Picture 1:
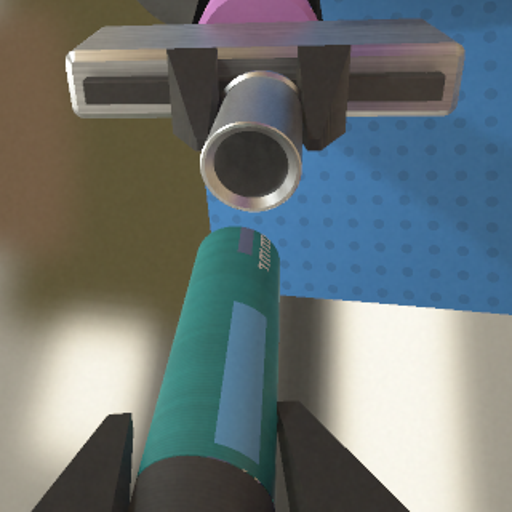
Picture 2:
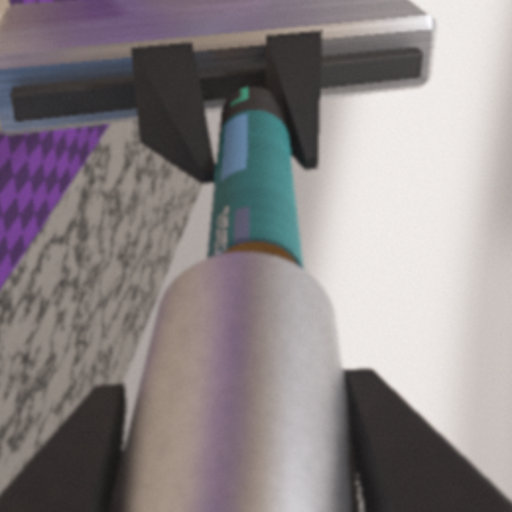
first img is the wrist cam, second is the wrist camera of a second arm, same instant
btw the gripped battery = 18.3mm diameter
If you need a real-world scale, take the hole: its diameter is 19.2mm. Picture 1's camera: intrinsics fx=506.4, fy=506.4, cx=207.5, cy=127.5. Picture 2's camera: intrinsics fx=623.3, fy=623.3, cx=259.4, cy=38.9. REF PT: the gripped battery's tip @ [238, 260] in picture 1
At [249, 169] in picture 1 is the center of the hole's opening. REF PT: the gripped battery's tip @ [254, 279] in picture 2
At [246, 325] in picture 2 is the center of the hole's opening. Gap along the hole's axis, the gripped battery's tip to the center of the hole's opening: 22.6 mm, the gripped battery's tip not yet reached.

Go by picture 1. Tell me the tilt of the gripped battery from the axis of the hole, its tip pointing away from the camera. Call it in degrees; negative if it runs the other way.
+1.7

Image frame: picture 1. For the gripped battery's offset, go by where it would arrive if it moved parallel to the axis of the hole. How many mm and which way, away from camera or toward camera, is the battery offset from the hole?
10.7 mm away from the camera.

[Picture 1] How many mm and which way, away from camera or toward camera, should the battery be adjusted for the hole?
10.7 mm toward the camera.

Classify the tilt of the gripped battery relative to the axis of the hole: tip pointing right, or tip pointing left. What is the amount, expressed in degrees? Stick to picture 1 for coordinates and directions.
Left, 1.8 deg

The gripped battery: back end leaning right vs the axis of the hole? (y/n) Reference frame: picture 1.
Yes
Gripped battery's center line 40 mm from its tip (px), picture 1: [214, 427]
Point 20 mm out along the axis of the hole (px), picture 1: [240, 212]
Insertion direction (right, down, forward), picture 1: [0.18, -0.40, 0.90]
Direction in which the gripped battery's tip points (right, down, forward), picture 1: [0.14, -0.37, 0.92]
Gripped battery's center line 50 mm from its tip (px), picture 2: [253, 142]
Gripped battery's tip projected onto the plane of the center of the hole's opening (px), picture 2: [250, 384]
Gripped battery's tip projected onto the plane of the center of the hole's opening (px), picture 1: [249, 205]

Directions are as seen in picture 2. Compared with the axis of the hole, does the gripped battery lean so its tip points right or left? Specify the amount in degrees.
Right, 2.1 deg

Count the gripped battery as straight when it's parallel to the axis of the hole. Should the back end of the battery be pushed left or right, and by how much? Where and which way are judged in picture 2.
Right, 2.1°
